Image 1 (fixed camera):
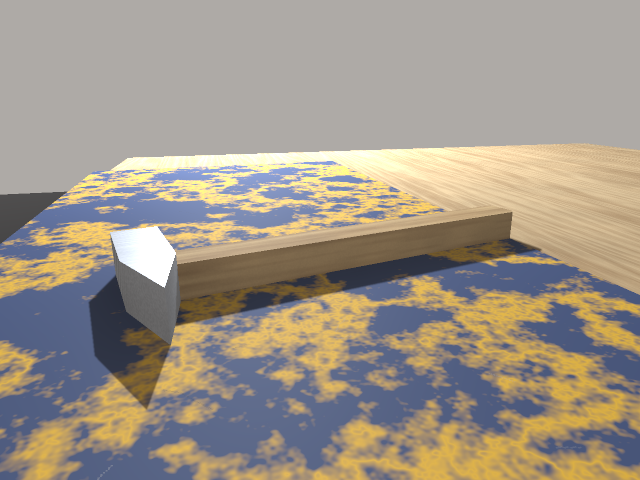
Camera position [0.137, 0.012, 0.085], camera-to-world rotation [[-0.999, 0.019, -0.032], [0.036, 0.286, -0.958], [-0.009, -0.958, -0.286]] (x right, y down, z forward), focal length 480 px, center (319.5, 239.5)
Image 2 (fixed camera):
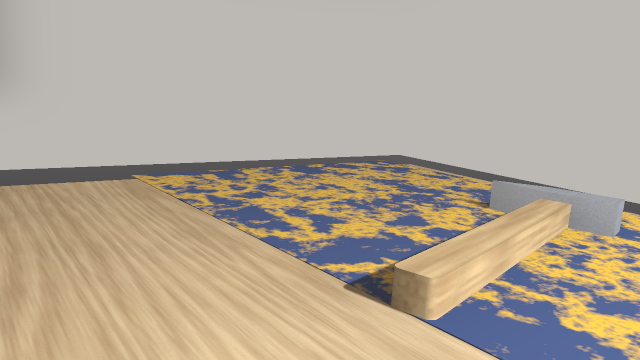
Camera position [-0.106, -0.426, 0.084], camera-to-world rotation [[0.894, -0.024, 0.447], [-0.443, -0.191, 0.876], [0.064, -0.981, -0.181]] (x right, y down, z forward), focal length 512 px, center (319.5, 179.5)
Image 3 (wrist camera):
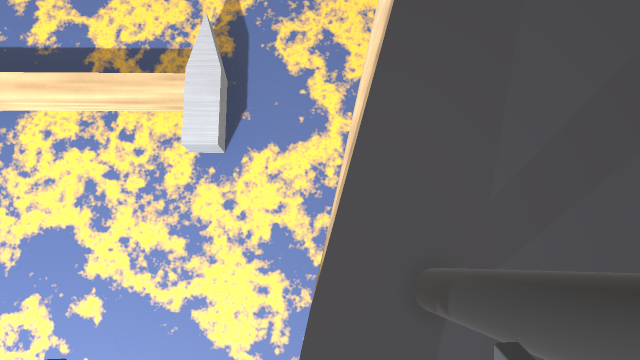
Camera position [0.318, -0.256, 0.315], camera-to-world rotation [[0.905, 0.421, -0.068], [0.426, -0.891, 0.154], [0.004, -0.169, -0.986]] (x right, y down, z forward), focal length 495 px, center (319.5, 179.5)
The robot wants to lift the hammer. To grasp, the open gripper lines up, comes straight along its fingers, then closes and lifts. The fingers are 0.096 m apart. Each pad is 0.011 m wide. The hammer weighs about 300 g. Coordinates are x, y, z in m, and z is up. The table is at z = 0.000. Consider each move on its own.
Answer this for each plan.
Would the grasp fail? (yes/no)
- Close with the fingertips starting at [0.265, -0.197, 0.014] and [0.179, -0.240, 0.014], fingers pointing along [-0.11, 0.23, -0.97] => no
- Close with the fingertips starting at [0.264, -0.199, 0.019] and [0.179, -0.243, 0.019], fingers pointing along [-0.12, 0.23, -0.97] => no
